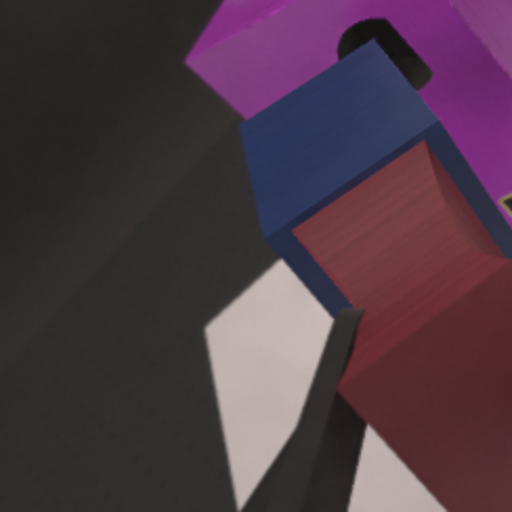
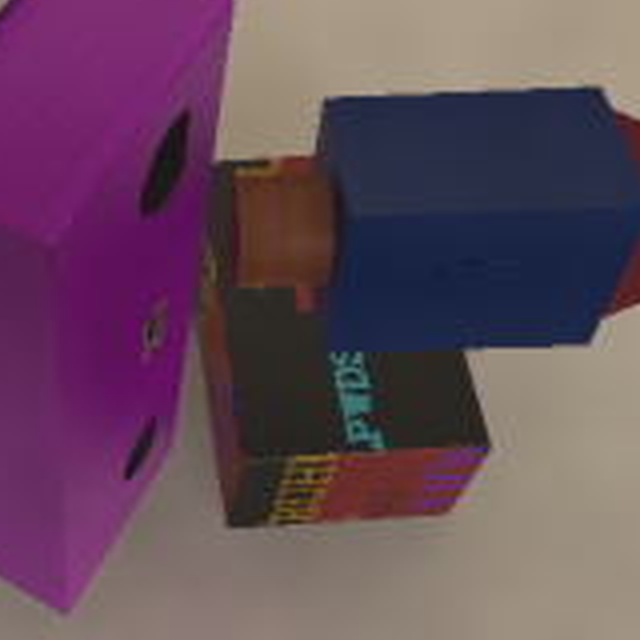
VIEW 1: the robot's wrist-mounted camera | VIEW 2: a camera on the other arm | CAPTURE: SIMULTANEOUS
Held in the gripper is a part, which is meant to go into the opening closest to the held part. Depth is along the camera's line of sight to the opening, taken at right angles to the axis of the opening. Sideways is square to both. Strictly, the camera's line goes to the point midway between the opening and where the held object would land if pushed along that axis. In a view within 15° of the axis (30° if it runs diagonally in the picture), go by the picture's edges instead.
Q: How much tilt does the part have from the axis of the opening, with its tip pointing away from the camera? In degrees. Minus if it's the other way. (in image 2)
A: -19
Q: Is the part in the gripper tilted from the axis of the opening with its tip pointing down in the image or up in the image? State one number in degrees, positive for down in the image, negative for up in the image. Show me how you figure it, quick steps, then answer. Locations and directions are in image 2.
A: Tip at x=233, y=231
50 mm back along its center line: x=603, y=218
If it were straight, that would be at x=591, y=393
The difference has a component of 172.1 px up in the image
At about 7.84 px/mm, that's 172.1 / 7.84 = 22.0 mm
Its back end leans asin(22.0 / 50) = 26° that way, so its tip points down in the image
Answer: 26
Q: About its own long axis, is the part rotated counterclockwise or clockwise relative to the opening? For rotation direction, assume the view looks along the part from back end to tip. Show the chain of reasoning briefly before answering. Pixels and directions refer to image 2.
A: Across its tip, its midline runs from x=229, y=201 to x=237, y=262
Matched to the opening, that would run from x=230, y=198 to x=237, y=265
So it's rolled about 7° clockwise
Answer: clockwise
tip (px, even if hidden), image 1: x=343, y=122
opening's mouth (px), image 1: x=386, y=58
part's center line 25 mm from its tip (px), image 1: x=374, y=181
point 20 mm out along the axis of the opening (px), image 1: x=360, y=133
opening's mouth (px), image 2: x=169, y=162
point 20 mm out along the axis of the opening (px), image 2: x=297, y=219
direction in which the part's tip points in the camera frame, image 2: [-1.00, 0.03, 0.06]
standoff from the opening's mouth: 13.3 mm
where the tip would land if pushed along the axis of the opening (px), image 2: x=149, y=193
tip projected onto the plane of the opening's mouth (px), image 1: x=361, y=73
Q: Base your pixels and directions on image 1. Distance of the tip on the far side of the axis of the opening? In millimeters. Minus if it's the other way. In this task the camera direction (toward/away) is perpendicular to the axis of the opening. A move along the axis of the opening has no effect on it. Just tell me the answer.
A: 5.2
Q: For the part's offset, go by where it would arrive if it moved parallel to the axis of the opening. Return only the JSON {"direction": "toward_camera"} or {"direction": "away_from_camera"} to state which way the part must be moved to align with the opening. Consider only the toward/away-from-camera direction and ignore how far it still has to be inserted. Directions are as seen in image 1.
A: {"direction": "toward_camera"}
